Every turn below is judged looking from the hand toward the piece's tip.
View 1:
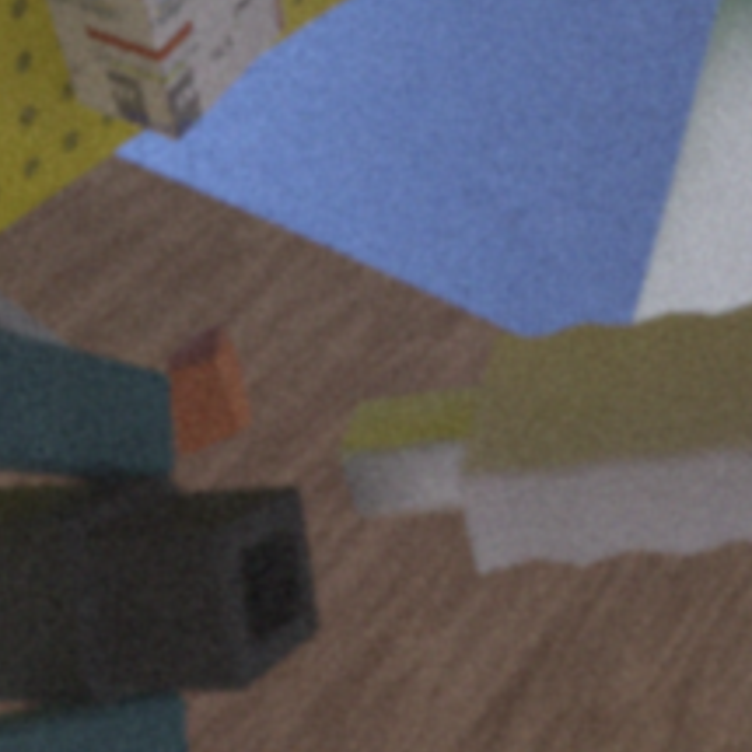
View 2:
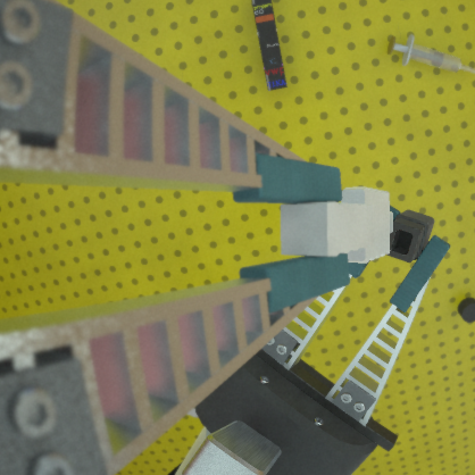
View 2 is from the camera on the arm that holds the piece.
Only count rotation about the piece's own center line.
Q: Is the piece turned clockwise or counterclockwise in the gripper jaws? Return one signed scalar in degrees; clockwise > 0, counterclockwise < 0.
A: 5
